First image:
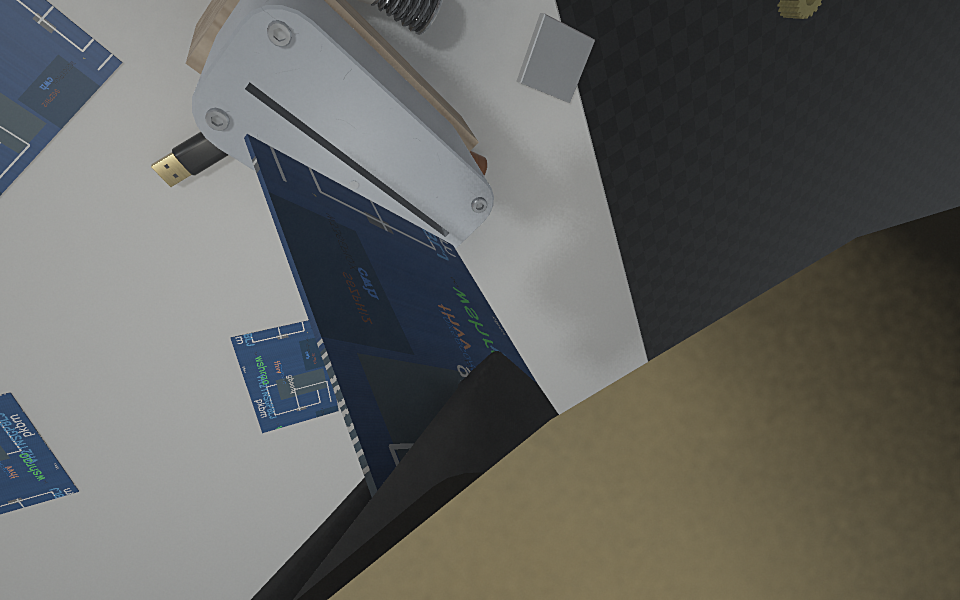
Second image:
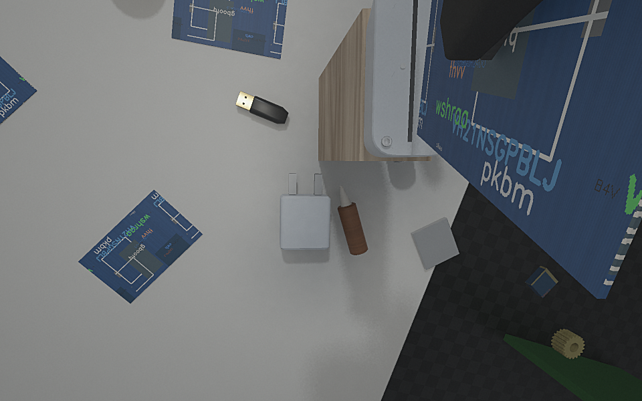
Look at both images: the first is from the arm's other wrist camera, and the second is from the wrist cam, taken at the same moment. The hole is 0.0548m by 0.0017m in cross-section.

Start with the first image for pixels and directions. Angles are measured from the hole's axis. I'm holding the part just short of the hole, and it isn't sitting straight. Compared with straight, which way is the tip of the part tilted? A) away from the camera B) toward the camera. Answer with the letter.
B

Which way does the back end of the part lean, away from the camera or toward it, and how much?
Away from the camera, 13 degrees.

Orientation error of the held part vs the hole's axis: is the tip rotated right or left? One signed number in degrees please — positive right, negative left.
-10

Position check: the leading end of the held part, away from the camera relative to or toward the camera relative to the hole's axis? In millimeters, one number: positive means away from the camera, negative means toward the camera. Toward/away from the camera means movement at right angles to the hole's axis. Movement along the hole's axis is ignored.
-1

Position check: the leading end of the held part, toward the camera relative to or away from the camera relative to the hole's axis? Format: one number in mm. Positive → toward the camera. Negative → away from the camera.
1

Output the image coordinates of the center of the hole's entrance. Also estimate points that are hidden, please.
(364, 172)

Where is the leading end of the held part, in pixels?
(372, 203)

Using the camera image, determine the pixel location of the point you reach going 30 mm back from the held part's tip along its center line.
(432, 317)

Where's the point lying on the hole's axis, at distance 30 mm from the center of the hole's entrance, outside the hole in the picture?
(382, 250)

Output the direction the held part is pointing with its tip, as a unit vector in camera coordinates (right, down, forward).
[-0.44, -0.75, 0.49]

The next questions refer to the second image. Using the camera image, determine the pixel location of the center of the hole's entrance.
(412, 65)

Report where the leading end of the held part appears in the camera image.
(427, 48)

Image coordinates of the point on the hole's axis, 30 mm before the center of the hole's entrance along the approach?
(439, 33)

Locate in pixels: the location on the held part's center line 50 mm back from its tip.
(501, 38)

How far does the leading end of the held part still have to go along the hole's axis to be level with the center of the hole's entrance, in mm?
15 mm

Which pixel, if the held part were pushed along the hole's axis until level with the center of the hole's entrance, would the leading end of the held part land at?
(415, 63)

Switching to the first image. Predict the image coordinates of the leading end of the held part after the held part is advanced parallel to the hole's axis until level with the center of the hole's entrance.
(363, 167)

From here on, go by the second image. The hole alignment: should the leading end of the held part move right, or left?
left

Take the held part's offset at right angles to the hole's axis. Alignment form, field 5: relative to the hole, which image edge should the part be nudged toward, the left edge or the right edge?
Left edge

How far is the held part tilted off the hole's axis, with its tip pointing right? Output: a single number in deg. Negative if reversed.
0

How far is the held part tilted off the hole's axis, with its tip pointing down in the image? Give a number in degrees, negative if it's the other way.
-16

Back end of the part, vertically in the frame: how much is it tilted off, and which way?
16°, down
